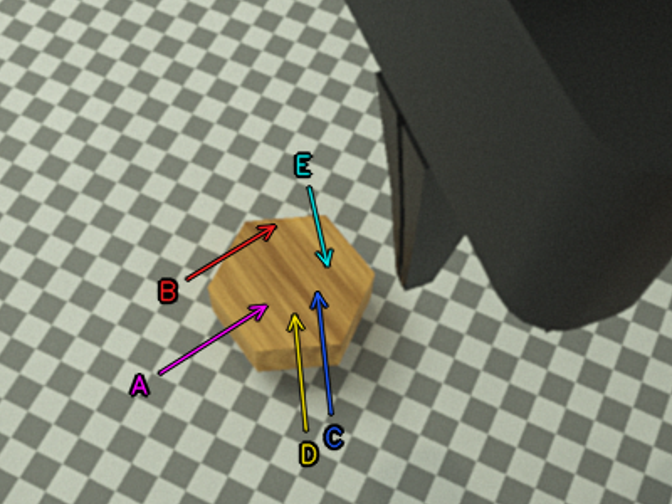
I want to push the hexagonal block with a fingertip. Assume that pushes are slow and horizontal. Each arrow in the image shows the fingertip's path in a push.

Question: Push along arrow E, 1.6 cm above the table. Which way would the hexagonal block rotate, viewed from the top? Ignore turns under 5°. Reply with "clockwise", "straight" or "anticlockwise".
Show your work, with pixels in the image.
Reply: The push goes from (309, 187) to (327, 265).
In the image, it goes mostly down.
The center of mass is at (291, 292).
The push's line passes right of the center of mass.
Pushing down, right of the center of mass, turns it clockwise.
Answer: clockwise
